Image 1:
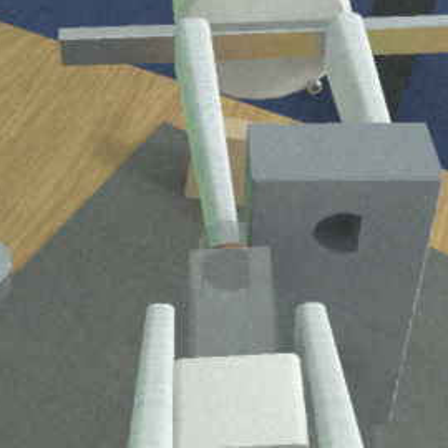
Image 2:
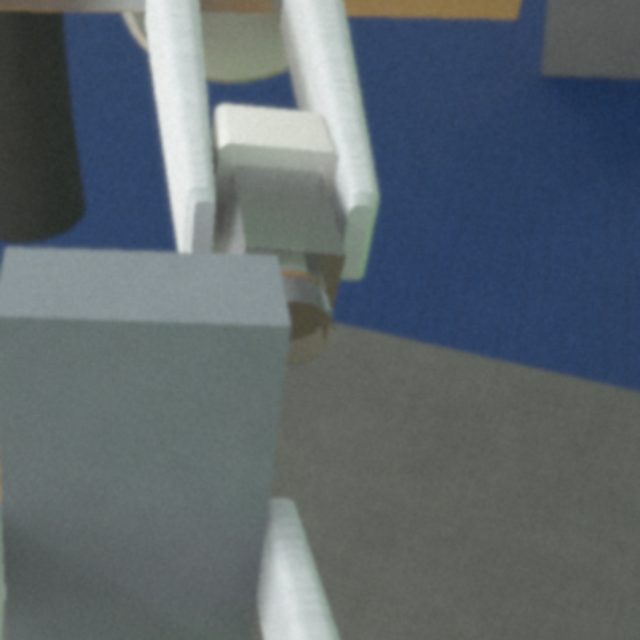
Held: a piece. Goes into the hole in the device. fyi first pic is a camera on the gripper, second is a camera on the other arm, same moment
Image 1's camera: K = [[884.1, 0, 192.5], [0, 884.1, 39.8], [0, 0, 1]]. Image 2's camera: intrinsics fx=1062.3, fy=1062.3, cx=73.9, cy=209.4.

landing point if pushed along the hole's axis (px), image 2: [295, 341]
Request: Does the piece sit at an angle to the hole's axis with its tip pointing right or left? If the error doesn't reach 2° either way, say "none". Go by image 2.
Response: none
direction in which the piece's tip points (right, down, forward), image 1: [-0.01, -0.57, 0.82]
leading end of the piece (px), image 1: [229, 240]
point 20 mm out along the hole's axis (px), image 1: [358, 319]
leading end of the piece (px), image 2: [293, 333]
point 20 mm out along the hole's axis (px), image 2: [136, 260]
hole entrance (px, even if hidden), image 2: [135, 338]
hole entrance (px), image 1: [342, 234]
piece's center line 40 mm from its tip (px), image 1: [240, 434]
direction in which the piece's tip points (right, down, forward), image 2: [-0.06, 0.51, -0.86]
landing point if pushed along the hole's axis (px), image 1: [229, 233]
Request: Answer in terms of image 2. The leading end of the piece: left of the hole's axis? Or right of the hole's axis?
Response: right
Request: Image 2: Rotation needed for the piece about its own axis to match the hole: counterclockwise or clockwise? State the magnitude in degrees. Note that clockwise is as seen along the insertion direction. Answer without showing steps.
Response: clockwise, 4°
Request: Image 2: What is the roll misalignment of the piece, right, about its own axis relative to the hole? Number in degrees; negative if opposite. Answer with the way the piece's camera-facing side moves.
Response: +4
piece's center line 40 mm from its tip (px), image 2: [265, 192]
